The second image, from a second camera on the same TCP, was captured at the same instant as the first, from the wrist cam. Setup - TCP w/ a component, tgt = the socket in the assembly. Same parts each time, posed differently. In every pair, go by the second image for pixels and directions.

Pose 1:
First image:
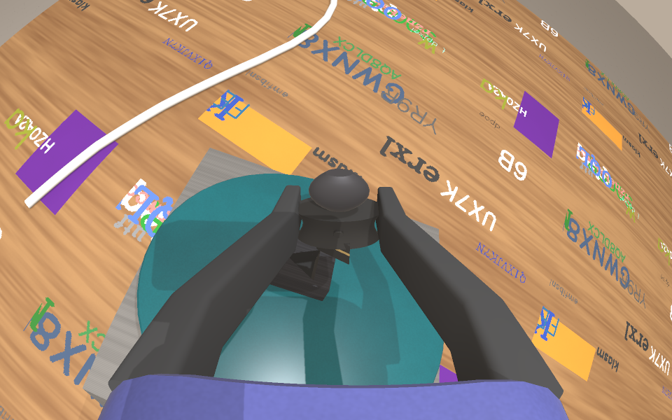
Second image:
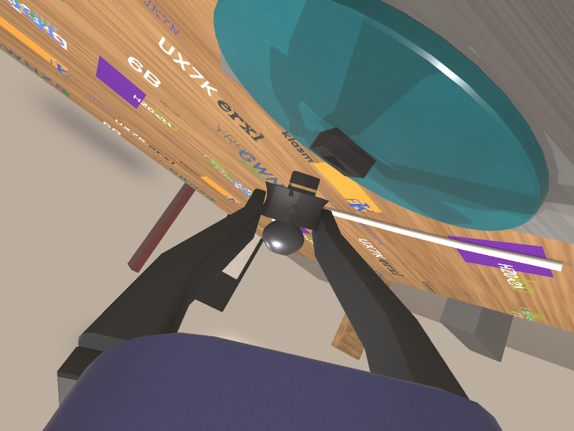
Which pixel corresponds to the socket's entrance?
x=335, y=162
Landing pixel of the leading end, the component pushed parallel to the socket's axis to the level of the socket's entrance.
x=319, y=150
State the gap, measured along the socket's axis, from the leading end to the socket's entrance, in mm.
14

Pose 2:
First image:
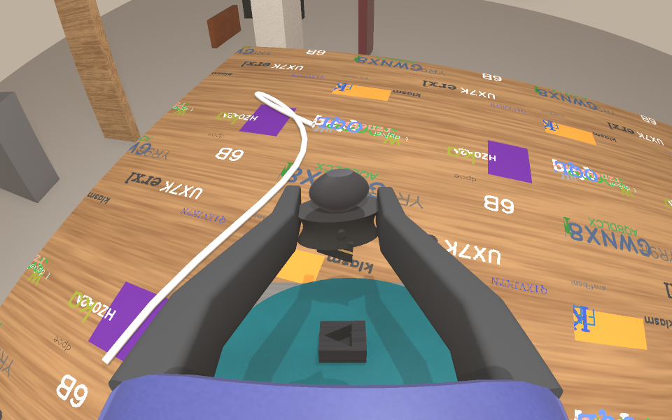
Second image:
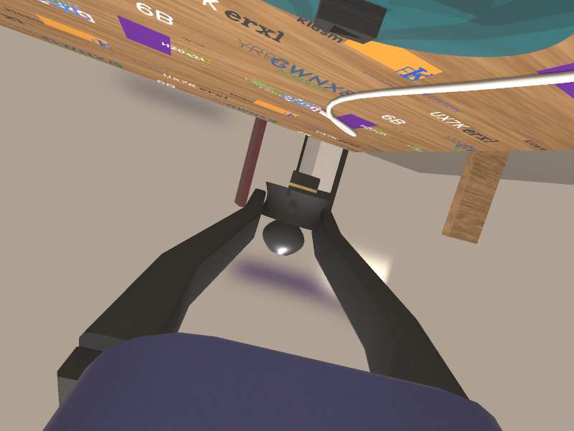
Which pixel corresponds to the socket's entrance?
x=342, y=32
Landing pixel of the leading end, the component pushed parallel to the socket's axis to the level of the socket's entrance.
x=349, y=29
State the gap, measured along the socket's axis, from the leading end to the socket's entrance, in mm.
63
